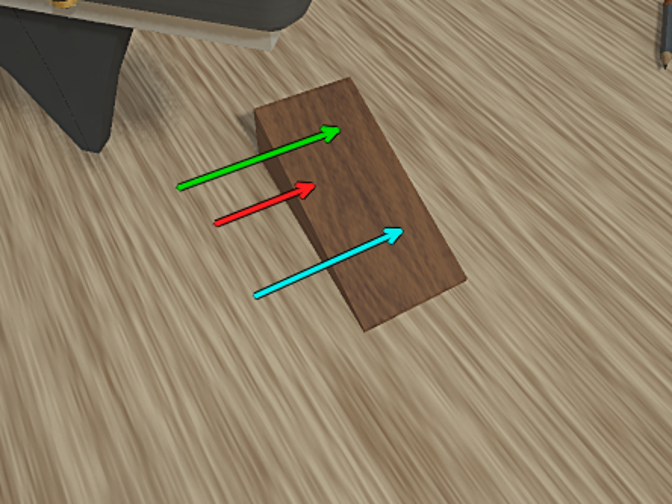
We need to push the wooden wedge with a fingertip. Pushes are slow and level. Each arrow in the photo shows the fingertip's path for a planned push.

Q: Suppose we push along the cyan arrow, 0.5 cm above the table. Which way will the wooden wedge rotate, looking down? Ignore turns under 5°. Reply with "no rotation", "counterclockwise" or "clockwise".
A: counterclockwise
